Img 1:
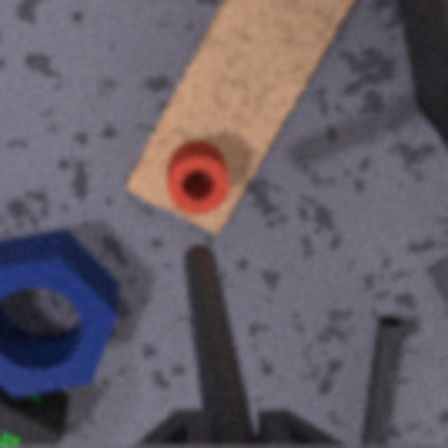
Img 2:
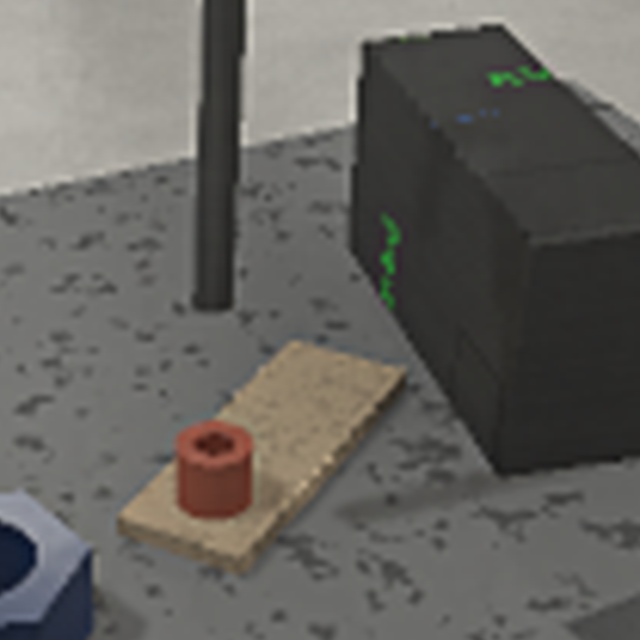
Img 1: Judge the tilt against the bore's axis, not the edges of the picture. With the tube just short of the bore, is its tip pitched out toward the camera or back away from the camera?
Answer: Back away from the camera

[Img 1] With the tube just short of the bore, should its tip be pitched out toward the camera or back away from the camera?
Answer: Out toward the camera

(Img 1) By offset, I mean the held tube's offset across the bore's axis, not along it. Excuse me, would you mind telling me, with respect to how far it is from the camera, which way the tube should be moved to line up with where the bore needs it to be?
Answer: Nearer the camera

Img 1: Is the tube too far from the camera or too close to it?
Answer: Too far from the camera, by 5 mm.

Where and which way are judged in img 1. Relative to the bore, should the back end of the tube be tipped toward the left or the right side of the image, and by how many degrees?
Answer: Toward the left side, 2 degrees

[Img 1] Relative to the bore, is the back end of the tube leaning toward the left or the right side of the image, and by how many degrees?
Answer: Toward the right side, 2 degrees
